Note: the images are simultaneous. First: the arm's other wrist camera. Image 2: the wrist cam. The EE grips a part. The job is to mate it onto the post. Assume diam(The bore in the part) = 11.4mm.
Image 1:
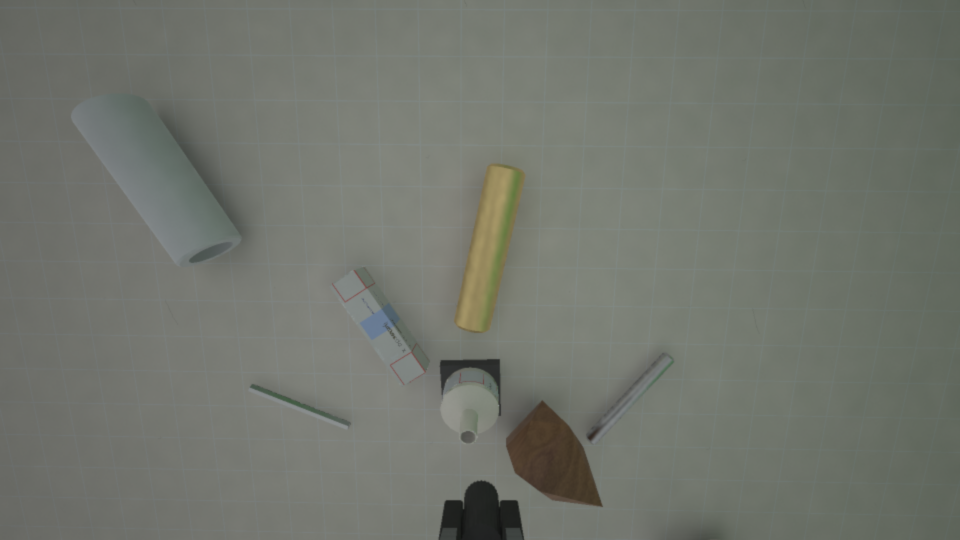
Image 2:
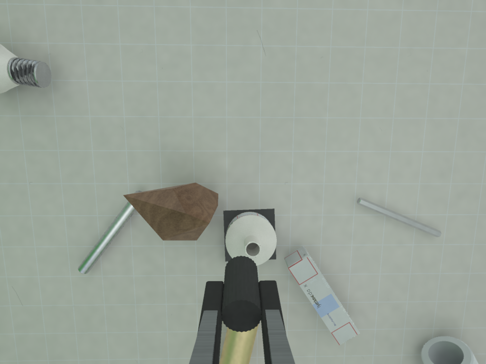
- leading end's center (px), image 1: [481, 497]
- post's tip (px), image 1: [468, 437]
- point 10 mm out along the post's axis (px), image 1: [467, 450]
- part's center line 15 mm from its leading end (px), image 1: [481, 518]
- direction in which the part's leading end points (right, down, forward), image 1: [0.00, 0.00, 1.00]
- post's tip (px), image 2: [252, 249]
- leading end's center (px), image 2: [241, 269]
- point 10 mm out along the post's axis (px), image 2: [253, 253]
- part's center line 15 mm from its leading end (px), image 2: [241, 290]
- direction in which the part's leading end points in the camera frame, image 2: [-0.01, -0.32, 0.95]
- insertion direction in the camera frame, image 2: [-0.02, -0.02, 1.00]
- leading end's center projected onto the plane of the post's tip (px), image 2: [240, 249]
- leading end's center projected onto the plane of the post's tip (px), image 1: [482, 437]

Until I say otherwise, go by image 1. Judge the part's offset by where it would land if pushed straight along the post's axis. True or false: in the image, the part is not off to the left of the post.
True

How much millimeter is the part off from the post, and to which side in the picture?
7.9 mm to the right

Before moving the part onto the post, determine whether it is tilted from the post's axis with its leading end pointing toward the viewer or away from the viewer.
away

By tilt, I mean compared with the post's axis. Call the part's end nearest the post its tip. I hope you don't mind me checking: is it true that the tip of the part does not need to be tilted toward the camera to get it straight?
No

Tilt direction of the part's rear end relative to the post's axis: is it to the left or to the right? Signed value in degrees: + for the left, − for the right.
0.0
